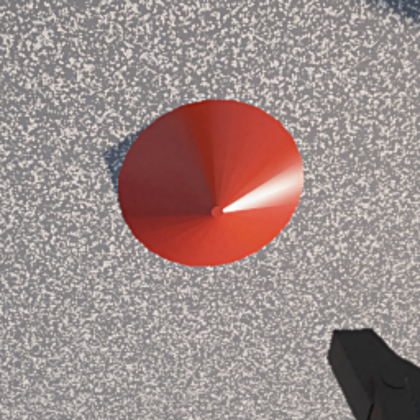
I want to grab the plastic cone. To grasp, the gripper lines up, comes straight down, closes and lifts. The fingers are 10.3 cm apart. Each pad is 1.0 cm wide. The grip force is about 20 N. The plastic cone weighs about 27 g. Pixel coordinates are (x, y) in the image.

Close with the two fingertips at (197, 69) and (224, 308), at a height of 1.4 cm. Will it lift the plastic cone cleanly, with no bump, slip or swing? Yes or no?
No
